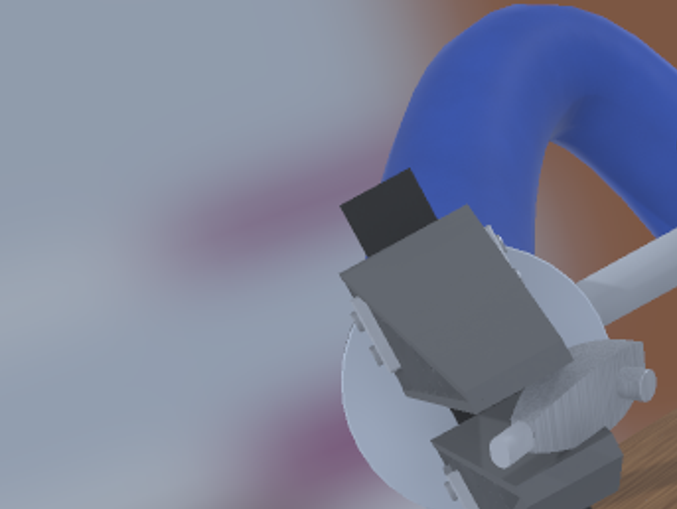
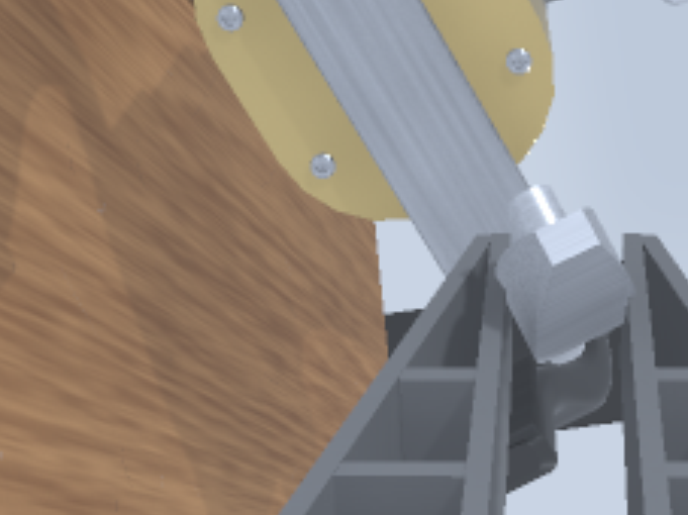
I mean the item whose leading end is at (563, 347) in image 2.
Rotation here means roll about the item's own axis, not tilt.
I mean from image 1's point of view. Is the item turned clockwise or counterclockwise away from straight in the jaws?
clockwise
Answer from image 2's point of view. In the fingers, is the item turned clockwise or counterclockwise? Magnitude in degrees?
counterclockwise, 27°
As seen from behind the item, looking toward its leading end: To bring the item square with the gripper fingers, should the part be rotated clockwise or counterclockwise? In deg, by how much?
clockwise, 27°
